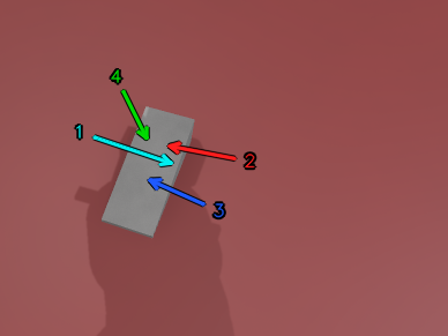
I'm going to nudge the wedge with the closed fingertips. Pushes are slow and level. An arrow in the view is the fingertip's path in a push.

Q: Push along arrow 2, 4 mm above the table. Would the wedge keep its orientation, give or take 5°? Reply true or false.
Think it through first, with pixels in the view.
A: The push goes from (234, 158) to (169, 146).
In the view, it goes mostly left.
The center of mass is at (154, 159). Projected to the push's height, it's at (154, 164).
The push's line passes above the center of mass.
Pushing left, above the center of mass, turns it counterclockwise.
Answer: false
